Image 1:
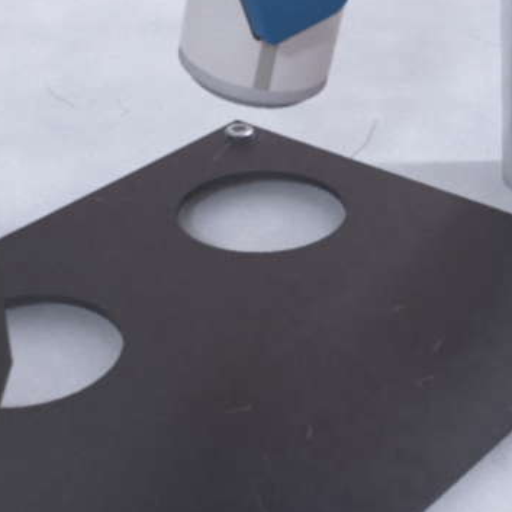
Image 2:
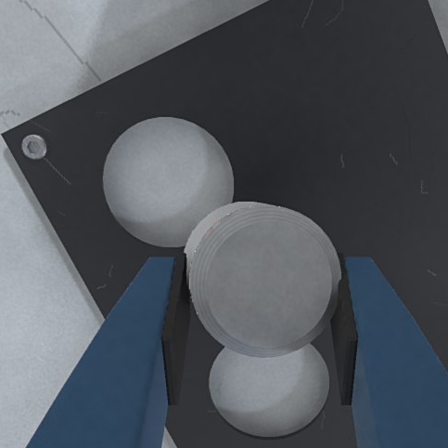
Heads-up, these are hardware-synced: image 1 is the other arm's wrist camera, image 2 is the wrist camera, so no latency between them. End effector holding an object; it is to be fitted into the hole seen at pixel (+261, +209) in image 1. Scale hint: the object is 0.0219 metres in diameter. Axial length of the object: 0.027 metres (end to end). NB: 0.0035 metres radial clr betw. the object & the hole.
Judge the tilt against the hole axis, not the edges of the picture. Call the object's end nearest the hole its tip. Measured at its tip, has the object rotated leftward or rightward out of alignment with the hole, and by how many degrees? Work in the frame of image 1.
Leftward, 12°
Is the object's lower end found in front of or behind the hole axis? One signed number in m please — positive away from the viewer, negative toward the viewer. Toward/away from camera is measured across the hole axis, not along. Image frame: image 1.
-0.0193
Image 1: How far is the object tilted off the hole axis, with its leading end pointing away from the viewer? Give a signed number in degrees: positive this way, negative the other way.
5
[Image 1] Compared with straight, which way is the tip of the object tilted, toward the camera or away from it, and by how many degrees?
Away from the camera, 5°
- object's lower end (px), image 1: (250, 77)
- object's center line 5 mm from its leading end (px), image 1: (256, 46)
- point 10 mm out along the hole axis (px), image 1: (259, 155)
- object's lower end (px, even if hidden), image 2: (243, 263)
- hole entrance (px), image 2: (167, 184)
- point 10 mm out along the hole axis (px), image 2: (161, 192)
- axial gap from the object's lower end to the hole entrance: 0.0321 m
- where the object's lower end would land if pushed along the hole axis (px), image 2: (247, 223)
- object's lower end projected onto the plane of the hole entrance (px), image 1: (257, 267)
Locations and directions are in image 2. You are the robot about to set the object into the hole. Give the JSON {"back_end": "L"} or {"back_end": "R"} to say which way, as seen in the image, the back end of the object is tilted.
{"back_end": "R"}
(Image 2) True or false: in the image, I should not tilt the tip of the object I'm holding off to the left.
True
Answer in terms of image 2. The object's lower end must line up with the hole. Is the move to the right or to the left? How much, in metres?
left, 0.0173 m
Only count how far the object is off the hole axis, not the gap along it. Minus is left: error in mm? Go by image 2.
17.3 mm
